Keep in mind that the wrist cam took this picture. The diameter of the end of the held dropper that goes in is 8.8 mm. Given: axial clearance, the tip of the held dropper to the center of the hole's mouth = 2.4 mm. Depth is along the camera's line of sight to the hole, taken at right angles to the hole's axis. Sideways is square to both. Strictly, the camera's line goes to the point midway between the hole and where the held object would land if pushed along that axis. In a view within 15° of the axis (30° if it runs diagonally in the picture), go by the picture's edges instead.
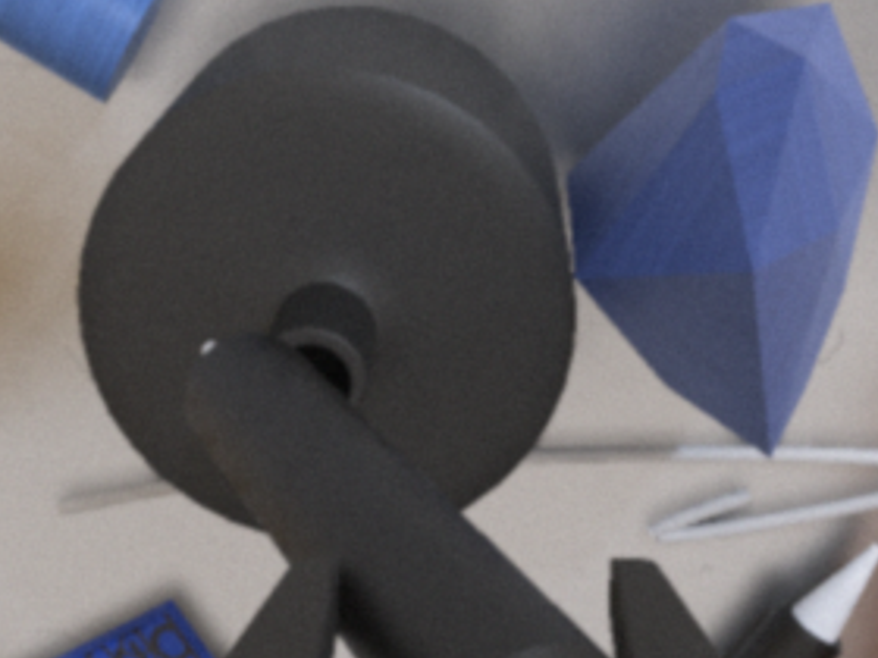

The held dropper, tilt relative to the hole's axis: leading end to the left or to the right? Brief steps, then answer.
Leading end at (210, 350)
50 mm back along its center line: (341, 503)
If it were straight, that would be at (121, 549)
The difference has a component of 191.6 px to the right
At about 12.13 px/mm, that's 191.6 / 12.13 = 15.8 mm
Its rear end leans asin(15.8 / 50) = 18° that way, so its leading end points to the left
So: left

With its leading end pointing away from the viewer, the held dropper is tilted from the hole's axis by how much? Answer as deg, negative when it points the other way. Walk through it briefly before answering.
Leading end at (210, 350)
50 mm back along its center line: (341, 503)
If it were straight, that would be at (121, 549)
The difference has a component of 97.1 px toward the viewer
At about 10.76 px/mm, that's 97.1 / 10.76 = 9.0 mm
Its rear end leans asin(9.0 / 50) = 10° that way, so its leading end points away from the viewer
So: 10
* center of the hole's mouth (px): (311, 382)
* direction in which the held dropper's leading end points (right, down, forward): [-0.37, -0.34, 0.87]
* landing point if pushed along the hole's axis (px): (214, 342)
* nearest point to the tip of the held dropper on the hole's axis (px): (309, 389)
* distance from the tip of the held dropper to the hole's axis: 11.6 mm
